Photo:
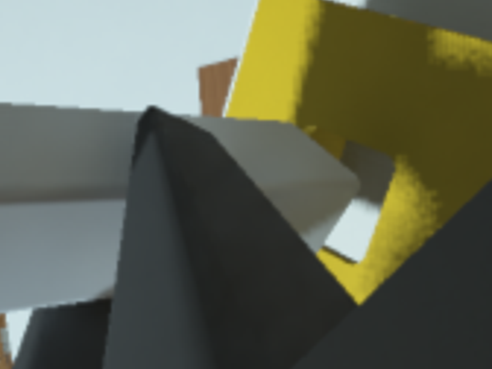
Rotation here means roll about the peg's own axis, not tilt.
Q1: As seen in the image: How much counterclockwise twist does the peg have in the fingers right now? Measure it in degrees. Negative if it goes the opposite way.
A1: 9.4
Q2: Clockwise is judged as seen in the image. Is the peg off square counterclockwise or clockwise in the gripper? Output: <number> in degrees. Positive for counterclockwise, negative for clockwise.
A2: 9.4
